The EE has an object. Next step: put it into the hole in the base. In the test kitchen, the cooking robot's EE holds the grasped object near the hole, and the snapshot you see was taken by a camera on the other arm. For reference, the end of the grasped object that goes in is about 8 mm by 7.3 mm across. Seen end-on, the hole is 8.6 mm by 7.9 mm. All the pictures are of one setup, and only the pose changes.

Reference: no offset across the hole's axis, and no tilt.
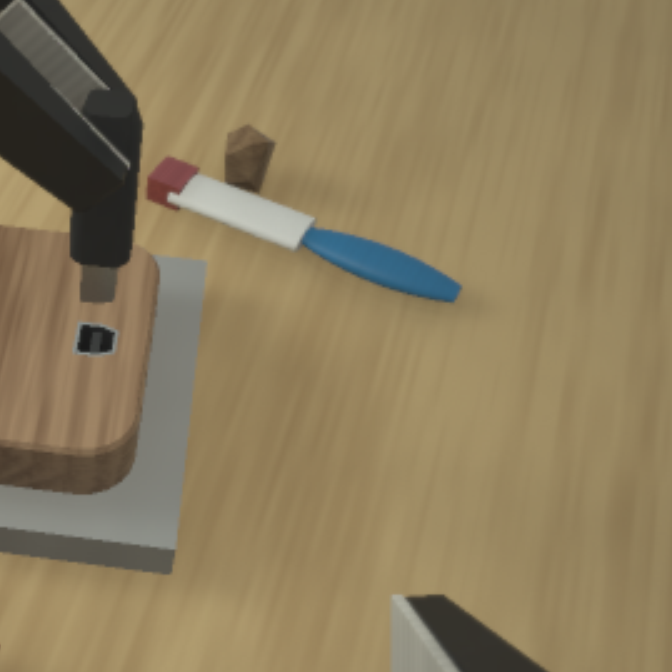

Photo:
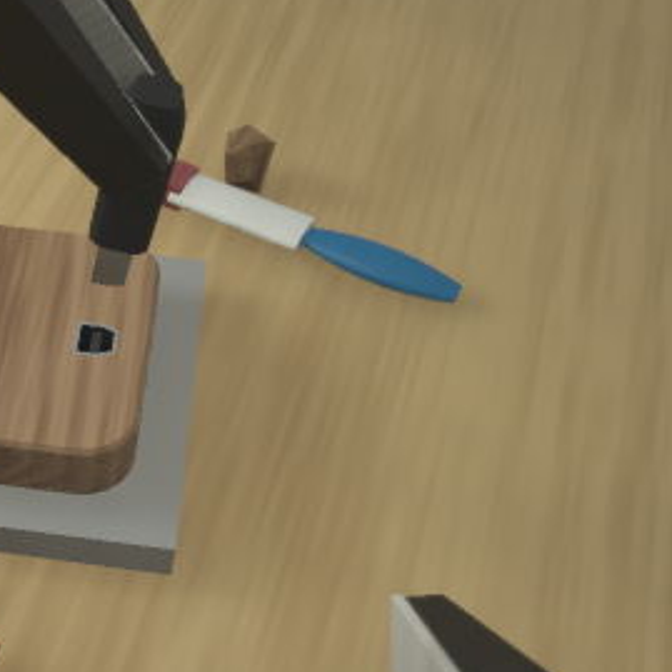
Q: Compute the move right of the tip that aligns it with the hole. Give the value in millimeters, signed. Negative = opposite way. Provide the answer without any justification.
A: -1.9

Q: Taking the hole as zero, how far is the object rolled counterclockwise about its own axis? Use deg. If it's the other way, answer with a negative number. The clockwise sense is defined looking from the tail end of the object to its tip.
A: -0.8

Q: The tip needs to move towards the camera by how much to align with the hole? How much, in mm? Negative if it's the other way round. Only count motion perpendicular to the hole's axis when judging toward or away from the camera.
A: -0.1

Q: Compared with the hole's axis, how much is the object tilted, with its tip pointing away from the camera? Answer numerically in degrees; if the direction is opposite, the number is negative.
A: 3.7

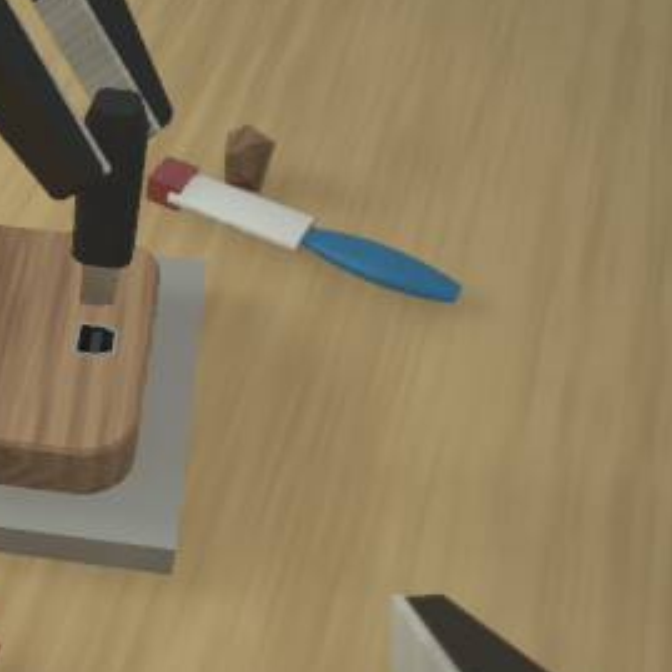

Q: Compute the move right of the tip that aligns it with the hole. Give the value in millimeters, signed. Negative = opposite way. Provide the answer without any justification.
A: 0.0

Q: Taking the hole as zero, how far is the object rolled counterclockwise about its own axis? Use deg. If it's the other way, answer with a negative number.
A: -1.2

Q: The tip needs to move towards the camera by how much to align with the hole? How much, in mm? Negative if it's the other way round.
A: 0.3

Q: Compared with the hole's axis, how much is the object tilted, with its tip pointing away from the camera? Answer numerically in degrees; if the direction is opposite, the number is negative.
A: -2.6

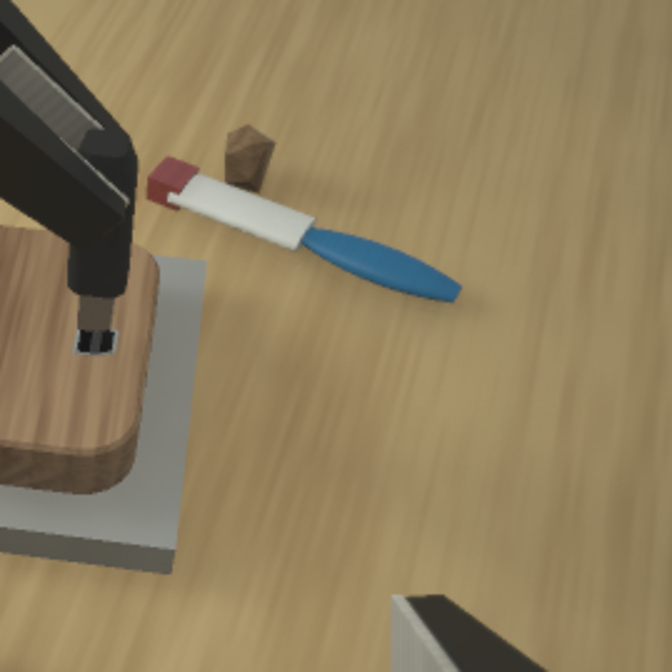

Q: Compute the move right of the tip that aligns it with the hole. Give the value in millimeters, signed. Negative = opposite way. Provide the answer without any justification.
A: 0.3

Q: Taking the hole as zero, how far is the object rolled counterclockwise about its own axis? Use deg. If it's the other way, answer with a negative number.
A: 0.0

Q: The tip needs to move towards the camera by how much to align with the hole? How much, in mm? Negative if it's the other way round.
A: 0.0

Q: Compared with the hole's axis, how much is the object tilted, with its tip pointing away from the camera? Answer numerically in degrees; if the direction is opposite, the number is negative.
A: 0.0

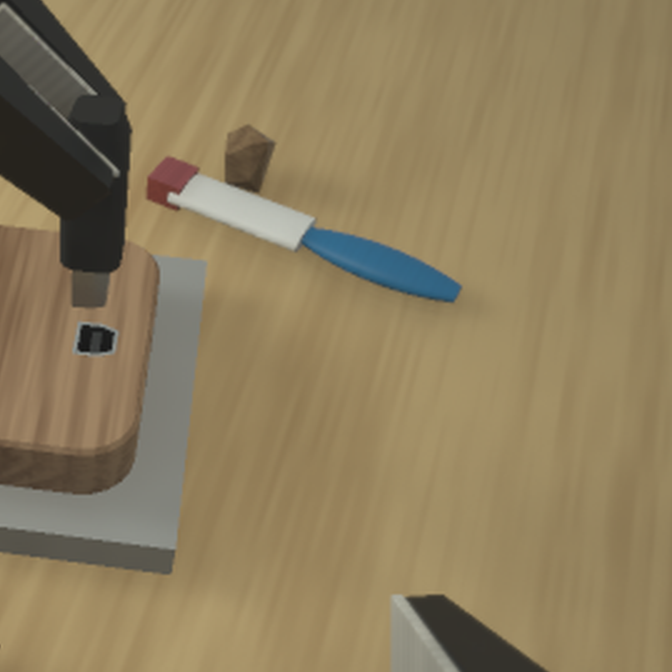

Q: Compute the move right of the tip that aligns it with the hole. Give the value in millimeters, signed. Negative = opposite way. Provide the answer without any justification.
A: 1.7

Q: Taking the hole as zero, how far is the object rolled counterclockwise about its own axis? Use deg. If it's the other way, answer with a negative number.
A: 0.0

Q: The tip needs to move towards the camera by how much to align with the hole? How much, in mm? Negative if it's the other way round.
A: -2.3

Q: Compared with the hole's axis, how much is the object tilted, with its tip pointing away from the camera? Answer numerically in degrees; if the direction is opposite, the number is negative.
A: 1.1

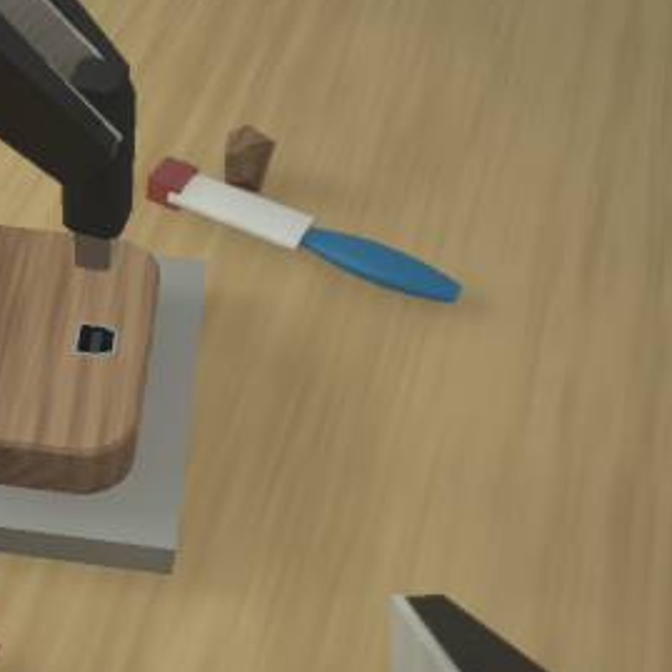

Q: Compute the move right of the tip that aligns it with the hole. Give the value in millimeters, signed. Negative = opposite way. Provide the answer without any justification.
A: 0.7

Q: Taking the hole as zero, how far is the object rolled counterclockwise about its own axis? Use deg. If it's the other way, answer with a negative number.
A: -11.2

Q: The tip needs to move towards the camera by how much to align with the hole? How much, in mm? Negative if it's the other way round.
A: 1.1

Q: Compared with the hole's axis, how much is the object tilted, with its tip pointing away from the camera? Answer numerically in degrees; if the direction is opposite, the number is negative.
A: 6.3

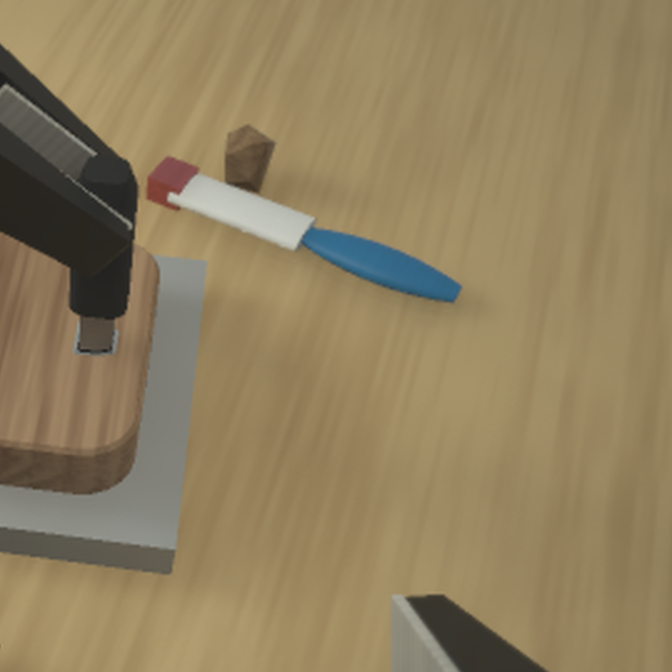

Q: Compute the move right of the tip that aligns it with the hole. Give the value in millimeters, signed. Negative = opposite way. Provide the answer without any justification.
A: -0.2

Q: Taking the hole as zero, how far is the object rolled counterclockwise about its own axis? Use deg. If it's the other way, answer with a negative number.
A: 0.0

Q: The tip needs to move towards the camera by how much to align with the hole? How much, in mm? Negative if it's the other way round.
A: 0.1

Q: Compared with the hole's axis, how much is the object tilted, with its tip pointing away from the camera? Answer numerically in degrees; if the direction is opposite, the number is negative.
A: 0.2

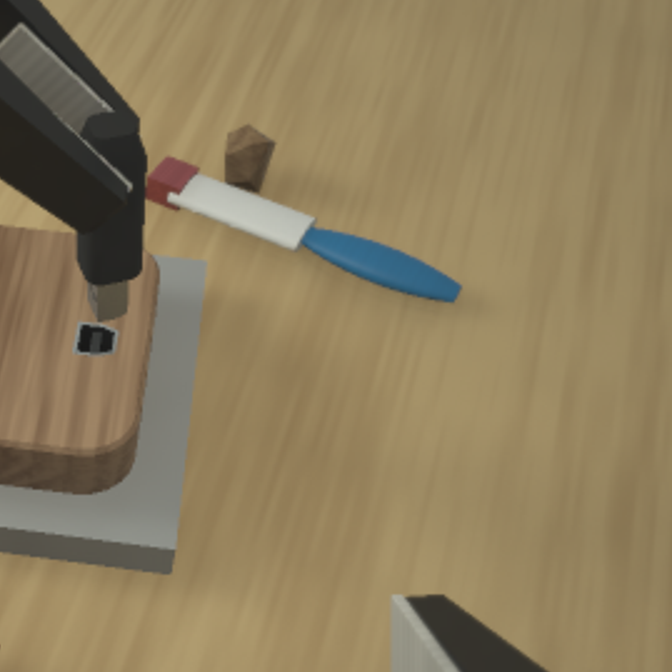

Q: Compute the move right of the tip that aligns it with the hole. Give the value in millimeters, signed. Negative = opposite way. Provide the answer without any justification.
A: -2.3

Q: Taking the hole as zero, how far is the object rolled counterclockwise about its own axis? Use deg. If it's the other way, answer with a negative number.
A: 24.2

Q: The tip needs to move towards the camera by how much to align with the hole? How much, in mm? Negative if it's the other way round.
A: 1.4

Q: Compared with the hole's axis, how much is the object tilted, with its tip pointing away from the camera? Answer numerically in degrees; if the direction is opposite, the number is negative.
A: -1.4
